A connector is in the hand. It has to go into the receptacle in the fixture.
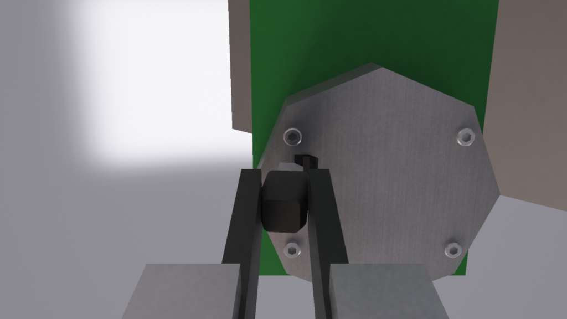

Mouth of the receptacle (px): [306, 166]
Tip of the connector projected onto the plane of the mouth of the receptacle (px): [291, 169]
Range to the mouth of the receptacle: 15.0 cm

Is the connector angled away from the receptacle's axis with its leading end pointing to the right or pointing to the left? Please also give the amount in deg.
6 deg right

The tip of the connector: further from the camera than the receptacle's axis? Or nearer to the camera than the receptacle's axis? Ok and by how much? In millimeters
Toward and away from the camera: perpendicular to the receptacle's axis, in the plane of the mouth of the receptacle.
0.6 mm further
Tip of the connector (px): [291, 174]
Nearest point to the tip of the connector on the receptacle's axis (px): [306, 171]

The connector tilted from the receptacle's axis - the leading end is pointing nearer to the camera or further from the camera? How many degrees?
1 deg nearer
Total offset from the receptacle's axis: 4.9 mm
